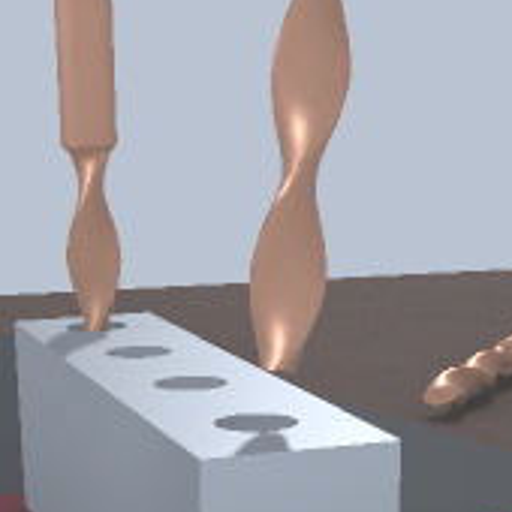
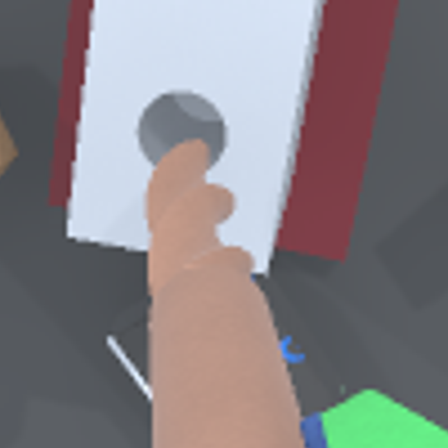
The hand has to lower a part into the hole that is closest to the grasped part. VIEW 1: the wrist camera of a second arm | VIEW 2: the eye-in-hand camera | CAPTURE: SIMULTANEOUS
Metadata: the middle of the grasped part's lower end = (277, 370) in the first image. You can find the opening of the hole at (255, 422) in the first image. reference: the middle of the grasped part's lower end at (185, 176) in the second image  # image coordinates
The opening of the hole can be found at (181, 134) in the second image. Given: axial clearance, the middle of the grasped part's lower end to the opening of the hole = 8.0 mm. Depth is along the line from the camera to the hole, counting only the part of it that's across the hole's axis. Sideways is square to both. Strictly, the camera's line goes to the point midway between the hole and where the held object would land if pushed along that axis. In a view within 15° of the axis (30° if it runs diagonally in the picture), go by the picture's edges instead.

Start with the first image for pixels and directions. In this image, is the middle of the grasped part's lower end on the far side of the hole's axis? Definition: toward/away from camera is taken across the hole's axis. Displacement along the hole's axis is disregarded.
No

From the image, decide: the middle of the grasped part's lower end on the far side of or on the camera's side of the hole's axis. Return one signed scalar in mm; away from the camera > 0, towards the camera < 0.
-2.2

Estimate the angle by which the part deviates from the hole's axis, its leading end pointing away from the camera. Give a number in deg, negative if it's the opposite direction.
-11

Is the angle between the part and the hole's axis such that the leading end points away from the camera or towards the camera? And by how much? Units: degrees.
11 deg towards

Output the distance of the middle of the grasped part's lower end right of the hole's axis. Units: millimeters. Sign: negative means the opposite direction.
3.2

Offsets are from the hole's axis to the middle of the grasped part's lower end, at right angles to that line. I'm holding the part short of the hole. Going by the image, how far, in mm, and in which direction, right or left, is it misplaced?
3.2 mm, right

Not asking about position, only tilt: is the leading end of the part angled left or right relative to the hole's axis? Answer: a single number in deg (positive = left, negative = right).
6

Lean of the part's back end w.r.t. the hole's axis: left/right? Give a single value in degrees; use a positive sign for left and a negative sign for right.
-6
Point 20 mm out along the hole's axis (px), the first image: (255, 283)
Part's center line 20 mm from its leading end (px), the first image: (293, 227)
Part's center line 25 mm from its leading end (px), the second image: (192, 221)
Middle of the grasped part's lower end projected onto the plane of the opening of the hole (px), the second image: (194, 158)
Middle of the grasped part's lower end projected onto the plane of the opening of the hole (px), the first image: (277, 425)
